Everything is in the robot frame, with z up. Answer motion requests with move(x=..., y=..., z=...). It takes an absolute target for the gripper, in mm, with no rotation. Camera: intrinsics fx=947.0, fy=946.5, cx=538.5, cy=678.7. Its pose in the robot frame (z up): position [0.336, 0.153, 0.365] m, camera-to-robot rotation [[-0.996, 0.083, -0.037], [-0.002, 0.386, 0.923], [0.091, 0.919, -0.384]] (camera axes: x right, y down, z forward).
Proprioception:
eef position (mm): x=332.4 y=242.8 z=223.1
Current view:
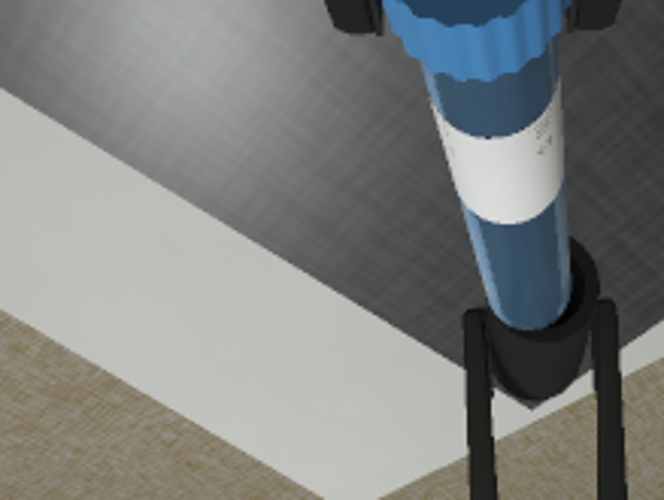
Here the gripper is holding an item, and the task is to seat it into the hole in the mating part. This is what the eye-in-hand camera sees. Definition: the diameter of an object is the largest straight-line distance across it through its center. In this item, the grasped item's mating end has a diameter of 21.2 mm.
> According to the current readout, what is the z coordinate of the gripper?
223.1

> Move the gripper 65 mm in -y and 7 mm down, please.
move(x=332.4, y=177.8, z=216.1)

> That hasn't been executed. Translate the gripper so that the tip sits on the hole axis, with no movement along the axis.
move(x=327.9, y=240.8, z=218.7)
